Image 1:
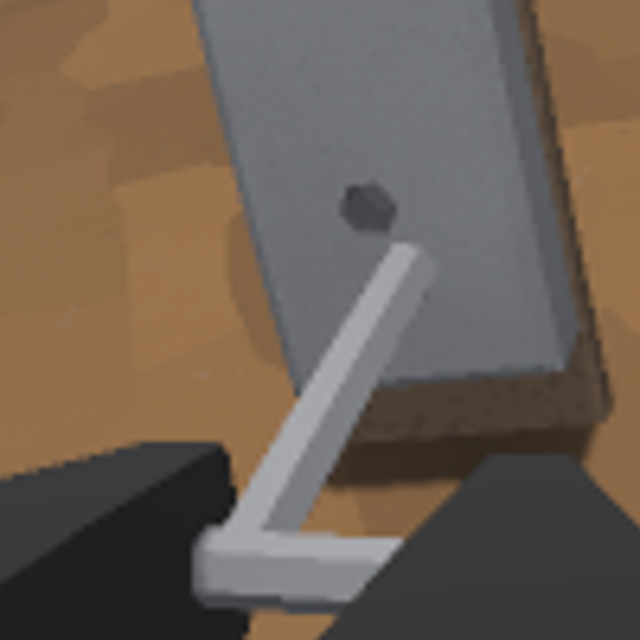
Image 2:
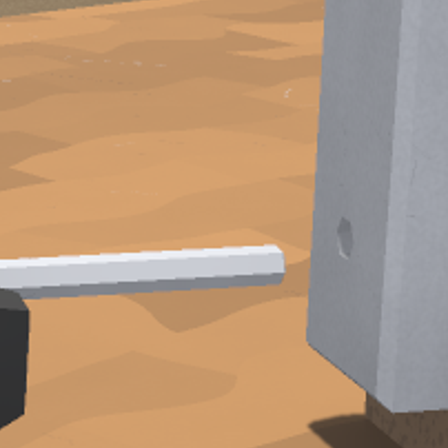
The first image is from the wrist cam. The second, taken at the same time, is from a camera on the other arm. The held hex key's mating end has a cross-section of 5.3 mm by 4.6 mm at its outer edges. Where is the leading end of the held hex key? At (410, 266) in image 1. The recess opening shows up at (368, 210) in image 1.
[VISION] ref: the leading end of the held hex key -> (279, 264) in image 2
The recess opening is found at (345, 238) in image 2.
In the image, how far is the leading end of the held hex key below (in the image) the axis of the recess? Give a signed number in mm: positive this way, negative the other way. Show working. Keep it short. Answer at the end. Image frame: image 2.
Tip at (279, 264), recess at (345, 238)
Gap along the axis ≈ 12.1 mm
Pushed straight in, it lands at (365, 260)
Its miss has a component of 22.9 px toward the bottom of the picture
Scale that way ≈ 7.45 px/mm
Offset = 22.9 / 7.45 = 3.1 mm
So: 3.1

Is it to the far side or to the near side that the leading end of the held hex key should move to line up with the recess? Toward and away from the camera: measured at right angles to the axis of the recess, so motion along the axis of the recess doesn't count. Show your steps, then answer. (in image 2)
Image 2: tip at (279, 264), recess at (345, 238)
Image 1: tip at (410, 266), recess at (368, 210)
Let g be the gap along the axis, d the offset away from image 2's camera, and s the offset downward in image 2
s ≈ 3.1 mm
In image 2 it looks 8.7 mm out along the axis: 0.93 g + 0.38 d = 8.7
In image 1 it looks 2.0 mm out along the axis: 0.48 g + 0.76 d + 0.43 s = 2.0
Solving: g = 12.1 mm, d = -6.8 mm
So: far side

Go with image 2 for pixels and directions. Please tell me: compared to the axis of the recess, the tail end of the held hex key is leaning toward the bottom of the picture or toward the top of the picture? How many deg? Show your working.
Tip at (279, 264)
30 mm back along its center line: (59, 277)
If it were straight, that would be at (60, 276)
The difference has a component of 0.6 px toward the bottom of the picture
At about 7.82 px/mm, that's 0.6 / 7.82 = 0.1 mm
Its tail end leans asin(0.1 / 30) = 0° that way
So: 0°
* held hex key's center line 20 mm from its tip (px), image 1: (348, 375)
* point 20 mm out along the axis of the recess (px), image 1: (307, 302)
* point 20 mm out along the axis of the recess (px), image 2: (205, 245)
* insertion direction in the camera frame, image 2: [0.96, -0.06, 0.27]
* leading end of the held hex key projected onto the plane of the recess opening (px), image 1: (441, 212)
